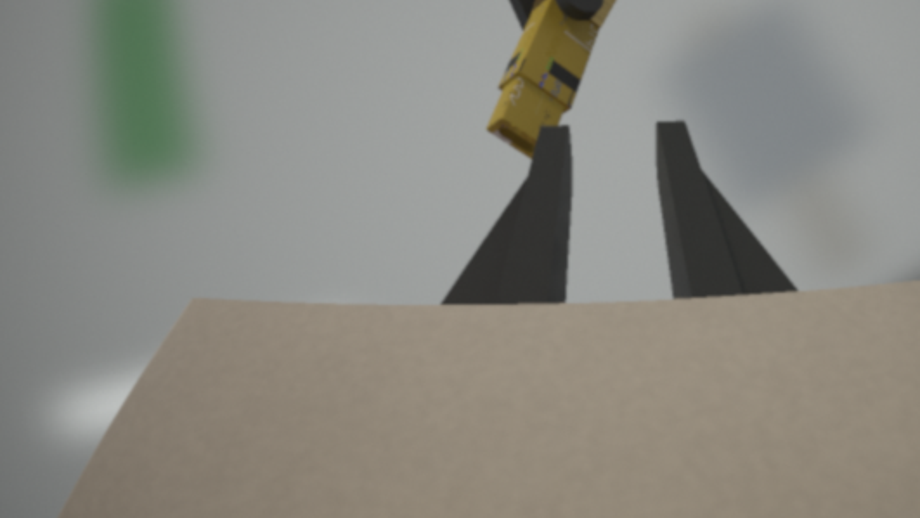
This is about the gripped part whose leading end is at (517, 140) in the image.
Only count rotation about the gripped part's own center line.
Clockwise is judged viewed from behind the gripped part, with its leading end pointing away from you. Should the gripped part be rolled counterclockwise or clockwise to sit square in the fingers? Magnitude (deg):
10° clockwise
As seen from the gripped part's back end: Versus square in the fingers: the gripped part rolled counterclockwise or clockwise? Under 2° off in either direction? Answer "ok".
Counterclockwise
